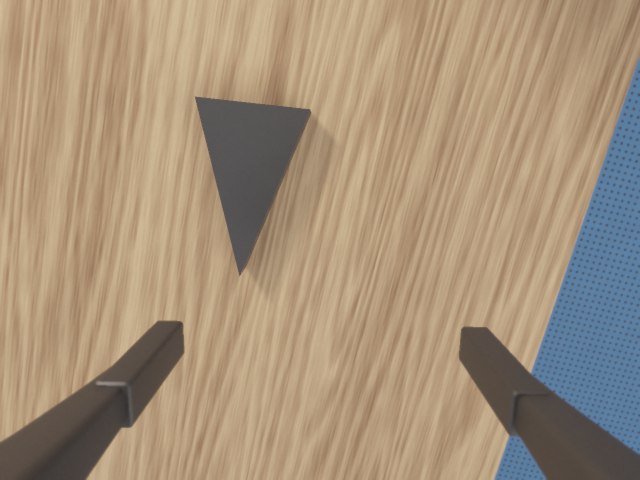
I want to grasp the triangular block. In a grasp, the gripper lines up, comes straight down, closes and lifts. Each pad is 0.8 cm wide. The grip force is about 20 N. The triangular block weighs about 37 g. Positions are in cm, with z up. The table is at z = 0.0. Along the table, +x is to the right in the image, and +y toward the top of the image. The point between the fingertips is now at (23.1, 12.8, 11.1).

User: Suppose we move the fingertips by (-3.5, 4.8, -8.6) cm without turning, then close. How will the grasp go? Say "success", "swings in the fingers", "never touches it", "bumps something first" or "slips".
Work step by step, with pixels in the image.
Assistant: Open fingertips: (162, 165) and (335, 168)
Their height above the table: 2.4 cm
Way in: clear.
Between the pads: nothing. They close 0.6 cm short of it.
Answer: never touches it
